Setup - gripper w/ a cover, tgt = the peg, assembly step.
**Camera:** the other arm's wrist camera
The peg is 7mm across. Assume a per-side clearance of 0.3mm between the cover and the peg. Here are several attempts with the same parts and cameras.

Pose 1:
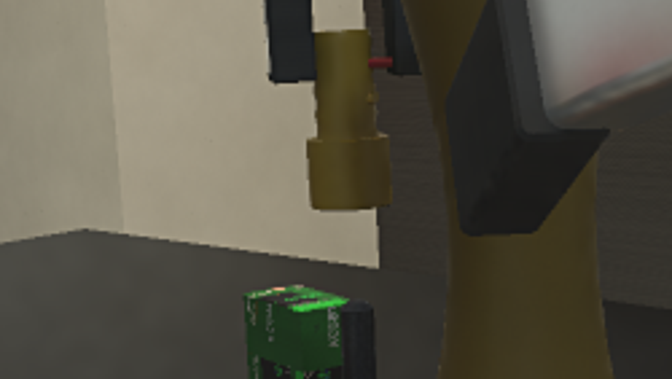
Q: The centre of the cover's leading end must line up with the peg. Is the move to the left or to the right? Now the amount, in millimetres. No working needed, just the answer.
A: 0.0 mm

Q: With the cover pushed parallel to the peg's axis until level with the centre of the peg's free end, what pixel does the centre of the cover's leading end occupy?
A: (356, 300)

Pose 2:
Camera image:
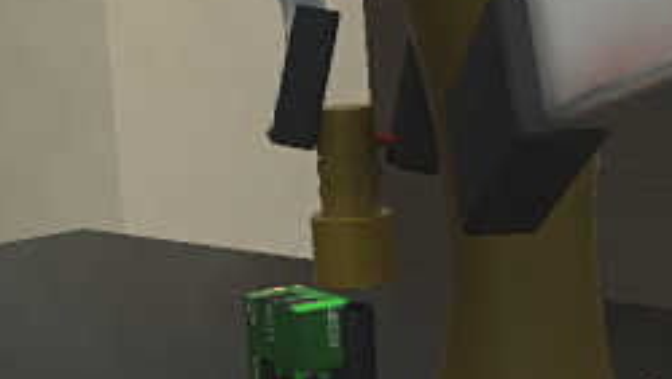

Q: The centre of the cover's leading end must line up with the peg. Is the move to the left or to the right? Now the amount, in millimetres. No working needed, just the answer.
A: Left, 0.2 mm

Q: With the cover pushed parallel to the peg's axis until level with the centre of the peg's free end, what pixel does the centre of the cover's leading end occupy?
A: (357, 302)

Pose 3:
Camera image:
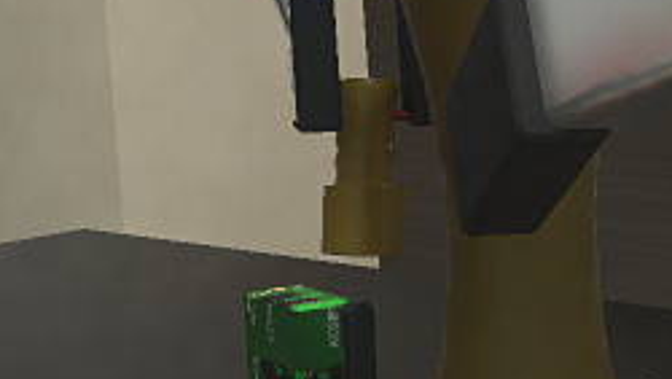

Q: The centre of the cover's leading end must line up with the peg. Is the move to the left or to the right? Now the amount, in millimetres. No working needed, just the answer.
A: Left, 1.7 mm

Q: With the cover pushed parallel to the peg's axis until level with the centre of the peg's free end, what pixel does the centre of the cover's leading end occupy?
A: (364, 300)

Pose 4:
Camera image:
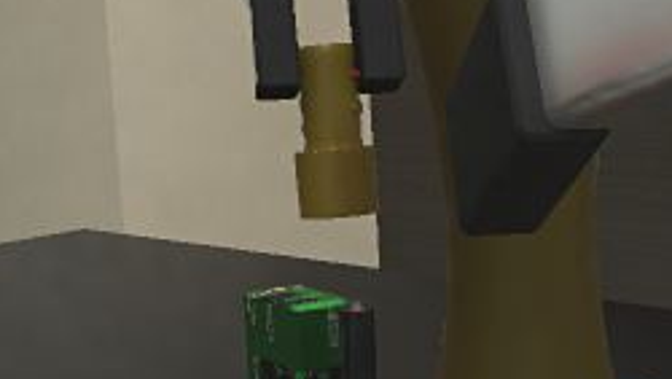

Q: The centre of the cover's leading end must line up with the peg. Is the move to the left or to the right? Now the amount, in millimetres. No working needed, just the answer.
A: Right, 2.4 mm

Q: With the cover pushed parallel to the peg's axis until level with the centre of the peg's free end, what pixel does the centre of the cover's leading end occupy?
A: (344, 294)

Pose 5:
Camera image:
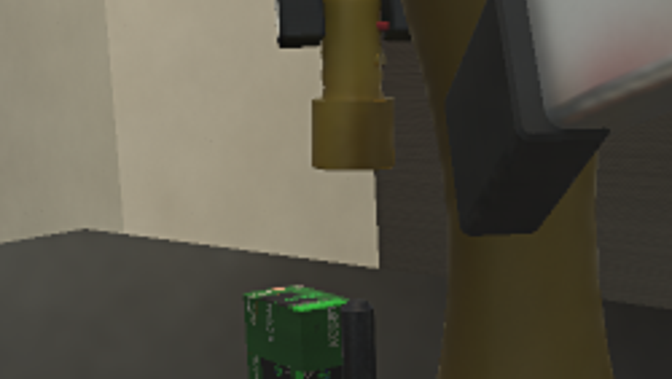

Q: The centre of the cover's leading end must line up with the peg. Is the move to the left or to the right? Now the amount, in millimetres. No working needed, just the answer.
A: Left, 0.9 mm

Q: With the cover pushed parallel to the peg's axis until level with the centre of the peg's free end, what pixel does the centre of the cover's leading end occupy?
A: (360, 298)

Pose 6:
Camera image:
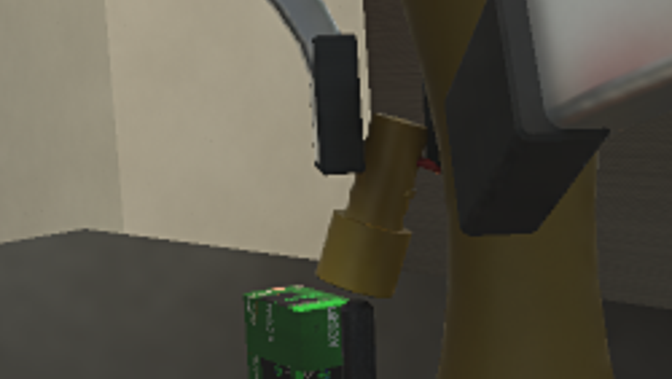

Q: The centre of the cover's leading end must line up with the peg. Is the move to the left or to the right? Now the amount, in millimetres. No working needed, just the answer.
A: Right, 0.3 mm

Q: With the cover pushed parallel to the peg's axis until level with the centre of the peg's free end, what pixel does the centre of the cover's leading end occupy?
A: (354, 298)
